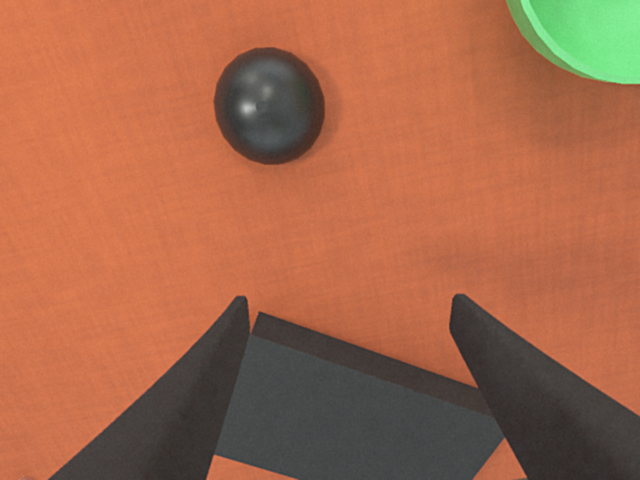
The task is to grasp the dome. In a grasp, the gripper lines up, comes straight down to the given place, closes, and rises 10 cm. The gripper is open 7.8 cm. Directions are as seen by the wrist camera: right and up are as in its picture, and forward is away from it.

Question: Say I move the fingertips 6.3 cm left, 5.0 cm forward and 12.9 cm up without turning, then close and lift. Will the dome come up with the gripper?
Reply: No.

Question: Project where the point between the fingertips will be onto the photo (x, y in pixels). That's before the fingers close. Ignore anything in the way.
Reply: (224, 52)

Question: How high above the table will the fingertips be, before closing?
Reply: 1.9 cm
